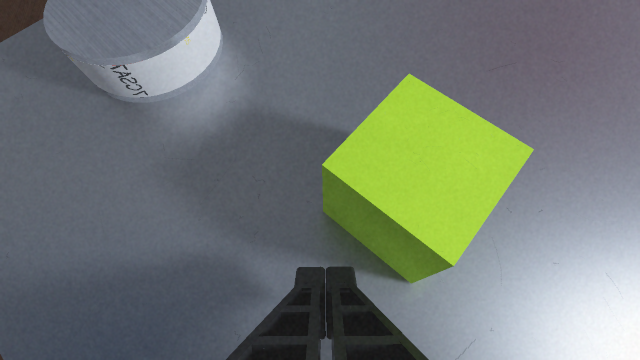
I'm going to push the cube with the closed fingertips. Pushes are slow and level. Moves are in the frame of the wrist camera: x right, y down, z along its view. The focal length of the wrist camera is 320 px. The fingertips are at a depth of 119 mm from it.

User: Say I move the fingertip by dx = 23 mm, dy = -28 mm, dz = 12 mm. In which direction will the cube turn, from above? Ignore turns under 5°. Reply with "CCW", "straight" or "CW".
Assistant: straight
